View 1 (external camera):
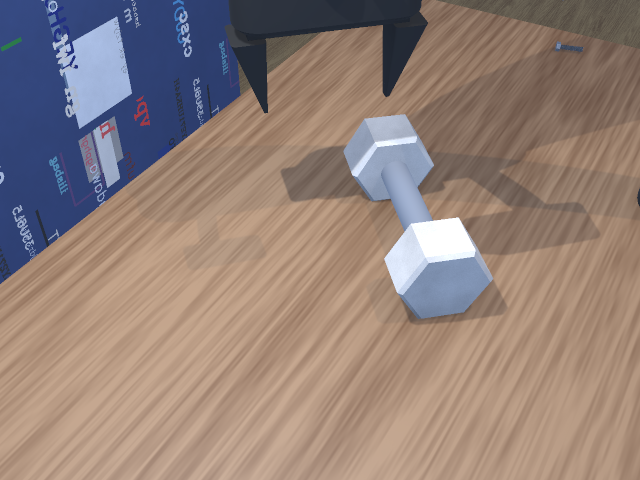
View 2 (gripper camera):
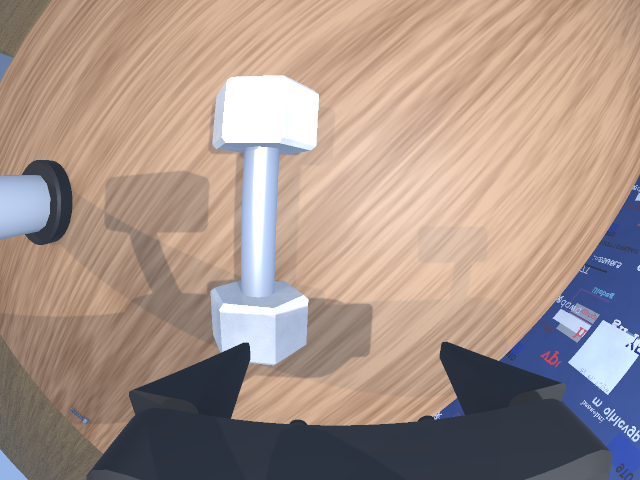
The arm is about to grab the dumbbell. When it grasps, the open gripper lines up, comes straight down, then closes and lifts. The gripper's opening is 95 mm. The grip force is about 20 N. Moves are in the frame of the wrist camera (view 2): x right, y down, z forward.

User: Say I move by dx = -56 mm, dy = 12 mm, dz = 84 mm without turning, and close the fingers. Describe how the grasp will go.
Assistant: It swings in the fingers, since they grip too far from its center of mass.
